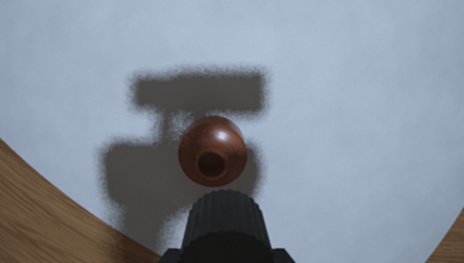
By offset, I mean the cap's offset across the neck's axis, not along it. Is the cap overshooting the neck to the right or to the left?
right
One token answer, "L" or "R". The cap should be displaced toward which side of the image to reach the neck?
L
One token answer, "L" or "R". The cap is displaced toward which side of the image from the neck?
R
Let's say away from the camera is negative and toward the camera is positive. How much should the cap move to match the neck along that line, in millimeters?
-6.3 mm
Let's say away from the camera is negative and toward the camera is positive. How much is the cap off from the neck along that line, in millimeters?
+6.3 mm
